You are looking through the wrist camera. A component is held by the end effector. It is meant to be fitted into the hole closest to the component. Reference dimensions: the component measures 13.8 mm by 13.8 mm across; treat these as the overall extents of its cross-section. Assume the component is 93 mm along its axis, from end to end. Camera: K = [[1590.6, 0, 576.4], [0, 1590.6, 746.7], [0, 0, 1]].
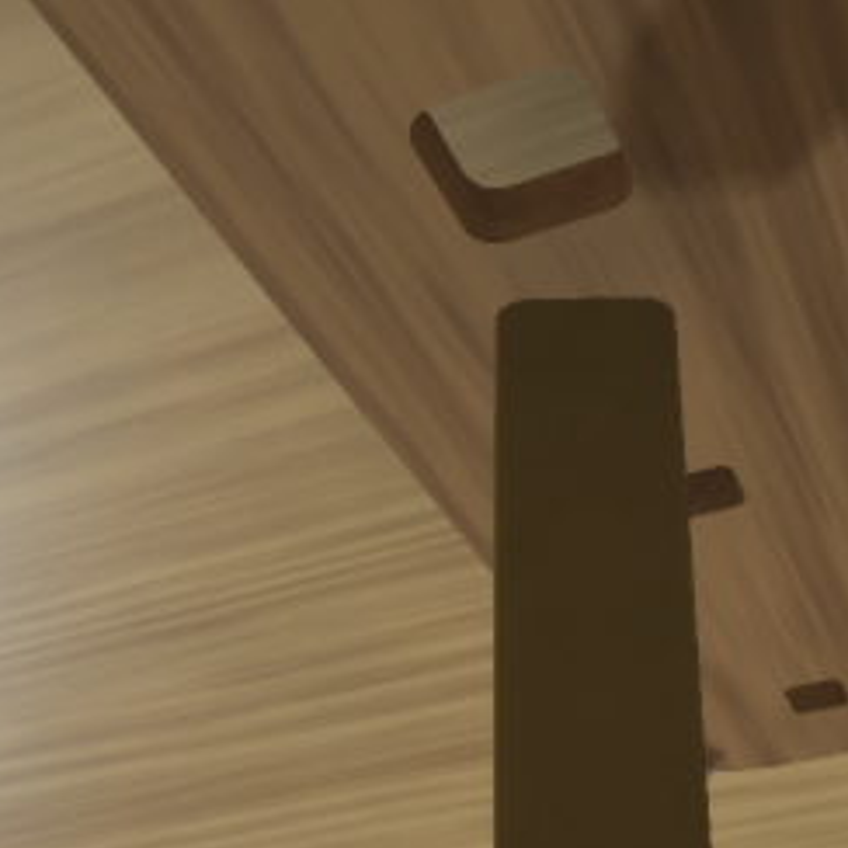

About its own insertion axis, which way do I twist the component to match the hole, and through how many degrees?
Counterclockwise, through 21.5 degrees.
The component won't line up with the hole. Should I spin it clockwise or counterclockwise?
Spin it 21.5° counterclockwise.
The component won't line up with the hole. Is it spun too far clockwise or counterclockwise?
It's spun 21.5° too far clockwise.
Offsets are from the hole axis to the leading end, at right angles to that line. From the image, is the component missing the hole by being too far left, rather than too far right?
No
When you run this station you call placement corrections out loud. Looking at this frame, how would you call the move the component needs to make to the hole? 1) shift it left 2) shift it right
1
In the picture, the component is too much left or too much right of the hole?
Too much right
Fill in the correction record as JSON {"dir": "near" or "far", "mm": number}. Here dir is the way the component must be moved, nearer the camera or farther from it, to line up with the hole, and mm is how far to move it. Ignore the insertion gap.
{"dir": "near", "mm": 11.5}
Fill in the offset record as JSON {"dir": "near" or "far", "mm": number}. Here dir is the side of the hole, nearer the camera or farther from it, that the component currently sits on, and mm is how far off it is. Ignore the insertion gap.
{"dir": "far", "mm": 11.5}
